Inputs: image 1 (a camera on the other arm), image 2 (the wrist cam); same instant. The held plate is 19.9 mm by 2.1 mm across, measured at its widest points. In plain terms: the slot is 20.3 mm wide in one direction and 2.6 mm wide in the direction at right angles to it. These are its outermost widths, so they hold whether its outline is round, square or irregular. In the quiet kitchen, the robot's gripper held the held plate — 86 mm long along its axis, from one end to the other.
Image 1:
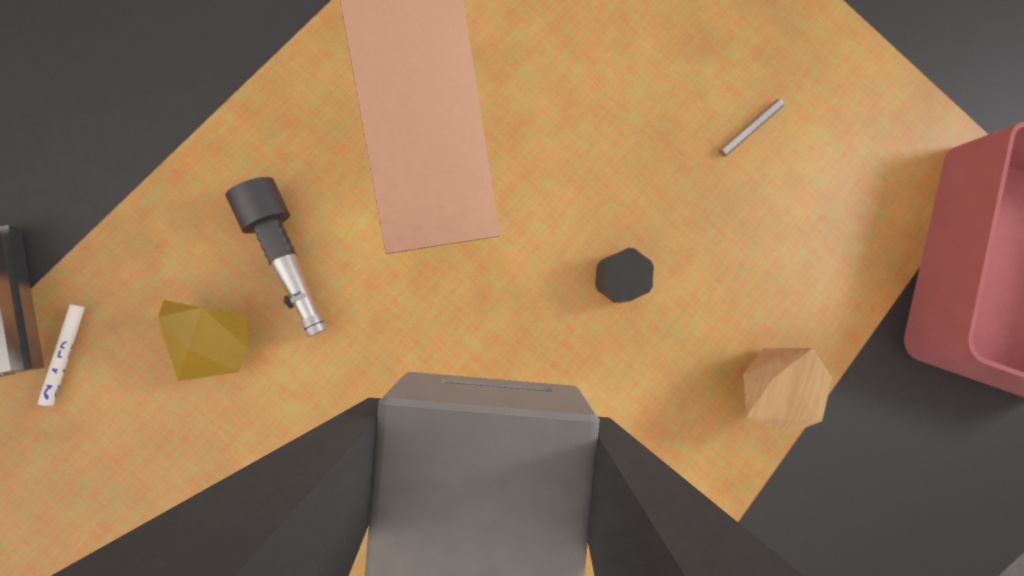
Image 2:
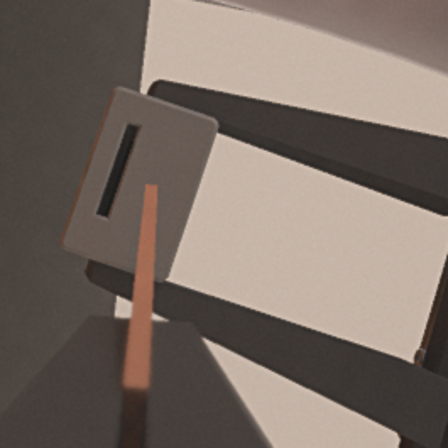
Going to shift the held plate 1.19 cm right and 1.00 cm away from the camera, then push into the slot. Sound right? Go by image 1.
No. Swing the held plate's back end 14° right and 3° away from the camera, pivoting on its leading end. Turn it 14° clockwise, as seen from its back end. Then make that move, and push it straight in.
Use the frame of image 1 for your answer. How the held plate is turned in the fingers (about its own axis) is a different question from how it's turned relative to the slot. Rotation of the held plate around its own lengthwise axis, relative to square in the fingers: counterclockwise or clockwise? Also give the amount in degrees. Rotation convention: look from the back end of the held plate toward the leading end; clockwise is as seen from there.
0°
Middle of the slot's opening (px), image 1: (497, 385)
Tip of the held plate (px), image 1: (443, 245)
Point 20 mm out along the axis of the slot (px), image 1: (506, 282)
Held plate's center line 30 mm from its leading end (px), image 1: (414, 68)
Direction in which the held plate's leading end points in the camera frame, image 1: [0.15, 0.98, 0.09]
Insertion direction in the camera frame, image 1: [-0.09, 1.00, 0.03]
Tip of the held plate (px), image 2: (147, 238)
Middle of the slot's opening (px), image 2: (117, 170)
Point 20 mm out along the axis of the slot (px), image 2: (114, 162)
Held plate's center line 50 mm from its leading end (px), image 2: (139, 340)
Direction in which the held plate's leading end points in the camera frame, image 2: [-0.01, -0.13, 0.99]
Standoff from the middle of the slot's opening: 2.57 cm
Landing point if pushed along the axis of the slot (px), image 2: (147, 237)
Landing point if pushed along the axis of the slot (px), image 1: (431, 392)
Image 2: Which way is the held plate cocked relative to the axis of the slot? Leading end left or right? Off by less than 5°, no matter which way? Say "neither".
neither
